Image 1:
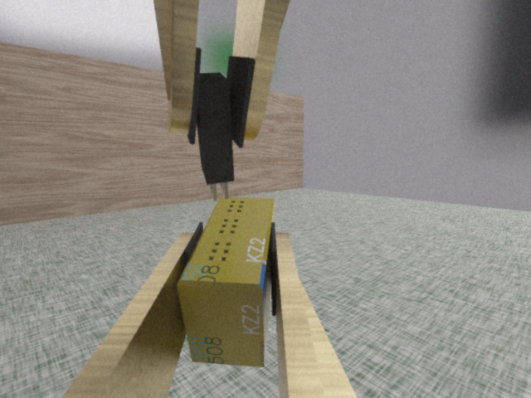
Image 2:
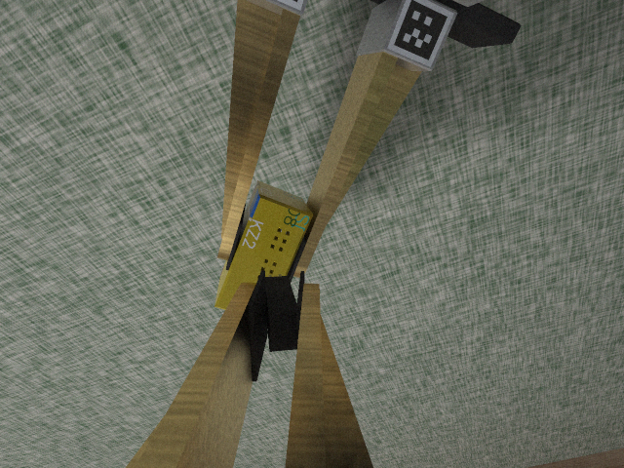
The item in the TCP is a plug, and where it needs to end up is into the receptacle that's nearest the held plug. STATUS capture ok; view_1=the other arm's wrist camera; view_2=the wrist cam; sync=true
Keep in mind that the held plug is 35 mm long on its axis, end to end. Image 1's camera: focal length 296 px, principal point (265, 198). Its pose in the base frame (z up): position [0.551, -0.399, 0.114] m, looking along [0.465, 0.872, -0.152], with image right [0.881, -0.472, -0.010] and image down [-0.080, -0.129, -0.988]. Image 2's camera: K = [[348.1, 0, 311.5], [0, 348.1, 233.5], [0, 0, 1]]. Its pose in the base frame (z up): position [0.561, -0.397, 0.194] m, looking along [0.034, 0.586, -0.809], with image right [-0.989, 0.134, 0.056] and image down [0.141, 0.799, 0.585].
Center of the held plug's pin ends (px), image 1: (218, 193)
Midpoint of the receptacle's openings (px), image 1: (228, 225)
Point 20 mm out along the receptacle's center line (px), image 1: (224, 170)
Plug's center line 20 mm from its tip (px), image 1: (213, 132)
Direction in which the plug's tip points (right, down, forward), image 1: [-0.01, 0.84, 0.54]
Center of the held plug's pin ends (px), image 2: (275, 284)
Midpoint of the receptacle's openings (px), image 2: (267, 270)
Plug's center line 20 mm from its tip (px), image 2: (279, 308)
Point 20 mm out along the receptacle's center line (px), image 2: (270, 294)
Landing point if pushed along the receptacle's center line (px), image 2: (273, 271)
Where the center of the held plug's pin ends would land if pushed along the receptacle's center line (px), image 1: (222, 226)
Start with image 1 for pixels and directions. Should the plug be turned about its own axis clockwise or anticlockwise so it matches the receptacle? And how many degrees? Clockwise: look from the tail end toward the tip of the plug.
22.6° clockwise
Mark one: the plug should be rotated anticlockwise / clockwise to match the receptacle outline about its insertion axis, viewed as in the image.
clockwise
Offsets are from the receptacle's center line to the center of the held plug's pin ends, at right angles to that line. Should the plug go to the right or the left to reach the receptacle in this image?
The right
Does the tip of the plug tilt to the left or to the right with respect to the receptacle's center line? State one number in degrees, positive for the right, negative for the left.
-0.5
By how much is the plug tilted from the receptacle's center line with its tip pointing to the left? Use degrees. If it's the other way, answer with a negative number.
+0.5
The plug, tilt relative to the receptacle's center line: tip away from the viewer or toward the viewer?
Away
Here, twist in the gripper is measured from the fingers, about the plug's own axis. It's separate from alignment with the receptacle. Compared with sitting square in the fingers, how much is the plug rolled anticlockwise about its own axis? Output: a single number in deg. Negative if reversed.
+0.5
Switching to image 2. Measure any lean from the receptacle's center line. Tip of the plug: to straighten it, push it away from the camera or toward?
Toward
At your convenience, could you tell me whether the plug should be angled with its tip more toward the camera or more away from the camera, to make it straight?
Toward
